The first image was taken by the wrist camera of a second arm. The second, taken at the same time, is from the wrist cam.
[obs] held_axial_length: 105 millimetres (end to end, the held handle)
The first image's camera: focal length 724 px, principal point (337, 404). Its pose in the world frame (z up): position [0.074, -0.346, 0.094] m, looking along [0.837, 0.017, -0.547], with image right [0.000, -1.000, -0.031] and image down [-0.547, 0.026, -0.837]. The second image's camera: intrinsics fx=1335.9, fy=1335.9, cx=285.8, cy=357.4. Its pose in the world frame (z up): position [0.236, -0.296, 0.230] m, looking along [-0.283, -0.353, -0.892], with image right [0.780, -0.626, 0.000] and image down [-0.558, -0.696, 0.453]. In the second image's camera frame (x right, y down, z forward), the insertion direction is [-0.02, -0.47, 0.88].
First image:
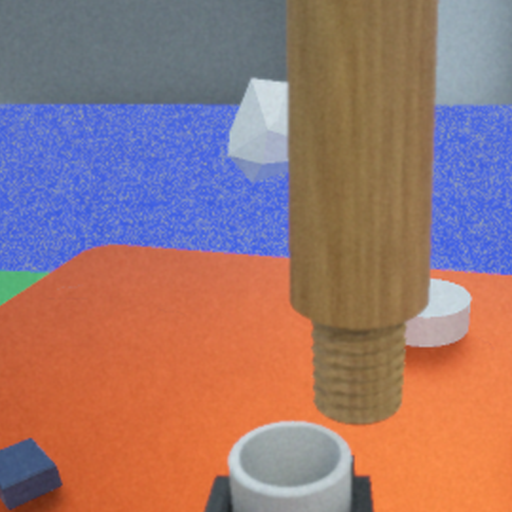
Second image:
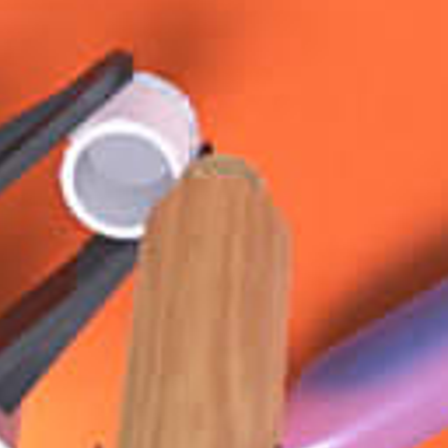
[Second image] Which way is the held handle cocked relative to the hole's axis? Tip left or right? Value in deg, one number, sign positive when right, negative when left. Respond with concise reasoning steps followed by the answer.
Tip at (220, 197)
50 mm back along its center line: (207, 338)
If it were straight, that would be at (212, 339)
The difference has a component of 4.5 px left
At about 7.72 px/mm, that's 4.5 / 7.72 = 0.6 mm
Its rear end leans asin(0.6 / 50) = 1° that way, so its tip points right
So: +1

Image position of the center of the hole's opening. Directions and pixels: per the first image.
(290, 454)

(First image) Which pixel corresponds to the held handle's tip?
(358, 401)

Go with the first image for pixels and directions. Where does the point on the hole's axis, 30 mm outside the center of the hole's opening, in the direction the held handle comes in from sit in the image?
(282, 285)

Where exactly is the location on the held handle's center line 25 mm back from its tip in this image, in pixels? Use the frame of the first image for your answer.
(359, 268)

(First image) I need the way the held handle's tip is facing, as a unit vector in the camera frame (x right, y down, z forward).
[0.01, 0.83, 0.55]

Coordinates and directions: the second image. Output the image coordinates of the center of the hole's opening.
(123, 181)

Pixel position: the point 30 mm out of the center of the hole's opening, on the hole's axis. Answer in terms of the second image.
(105, 255)

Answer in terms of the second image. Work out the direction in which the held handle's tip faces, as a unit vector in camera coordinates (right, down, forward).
[-0.01, -0.47, 0.88]

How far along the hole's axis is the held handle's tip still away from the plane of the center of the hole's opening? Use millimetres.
3.0 mm

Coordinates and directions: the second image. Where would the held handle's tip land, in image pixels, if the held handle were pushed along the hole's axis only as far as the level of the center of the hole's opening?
(221, 190)

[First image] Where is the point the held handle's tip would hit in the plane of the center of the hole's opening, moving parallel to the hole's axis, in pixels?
(357, 416)

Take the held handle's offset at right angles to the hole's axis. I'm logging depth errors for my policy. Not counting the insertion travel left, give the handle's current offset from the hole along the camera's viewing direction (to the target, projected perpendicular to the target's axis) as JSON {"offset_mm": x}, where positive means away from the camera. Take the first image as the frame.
{"offset_mm": 11.1}

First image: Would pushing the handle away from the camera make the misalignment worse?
Yes
